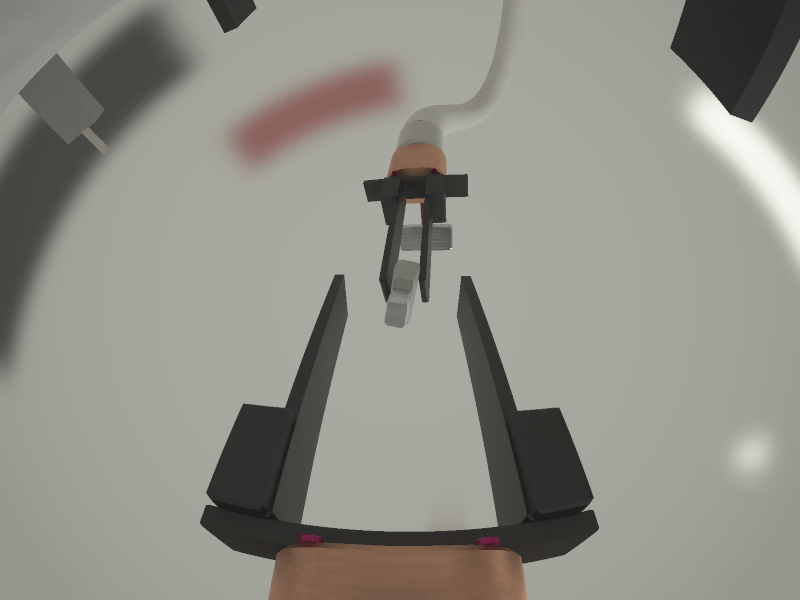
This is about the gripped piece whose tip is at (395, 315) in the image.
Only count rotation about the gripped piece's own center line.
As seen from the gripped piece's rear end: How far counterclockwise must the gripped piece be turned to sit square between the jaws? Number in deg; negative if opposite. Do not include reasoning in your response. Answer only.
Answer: -13
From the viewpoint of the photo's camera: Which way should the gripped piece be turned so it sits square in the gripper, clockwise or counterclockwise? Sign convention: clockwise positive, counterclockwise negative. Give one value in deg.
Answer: -13
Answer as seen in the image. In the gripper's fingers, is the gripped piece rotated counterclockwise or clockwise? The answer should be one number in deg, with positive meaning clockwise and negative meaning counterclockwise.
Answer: 13
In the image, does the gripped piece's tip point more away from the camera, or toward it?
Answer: Toward
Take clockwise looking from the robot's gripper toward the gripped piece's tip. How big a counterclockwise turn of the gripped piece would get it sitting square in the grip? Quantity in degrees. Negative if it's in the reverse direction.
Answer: -13
